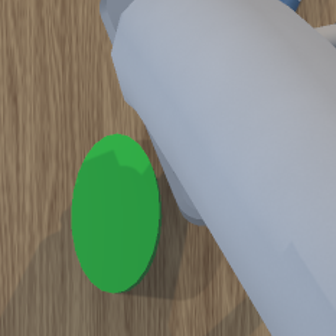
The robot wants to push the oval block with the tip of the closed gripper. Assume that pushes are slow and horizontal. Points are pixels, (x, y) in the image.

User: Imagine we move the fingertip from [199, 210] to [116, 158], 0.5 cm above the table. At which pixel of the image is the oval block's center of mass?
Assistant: [117, 214]

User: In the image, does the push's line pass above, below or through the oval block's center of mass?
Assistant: Above it

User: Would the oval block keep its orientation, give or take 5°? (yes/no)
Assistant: no
